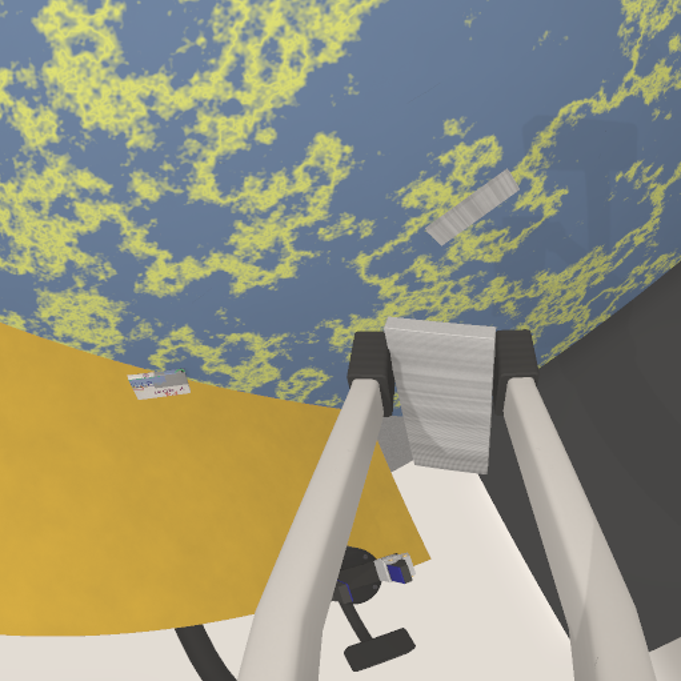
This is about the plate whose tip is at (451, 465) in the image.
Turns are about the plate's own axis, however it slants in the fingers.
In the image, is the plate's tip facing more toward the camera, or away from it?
away
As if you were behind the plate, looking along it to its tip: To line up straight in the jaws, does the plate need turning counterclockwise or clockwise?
counterclockwise
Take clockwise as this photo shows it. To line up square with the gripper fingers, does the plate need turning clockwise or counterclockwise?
counterclockwise
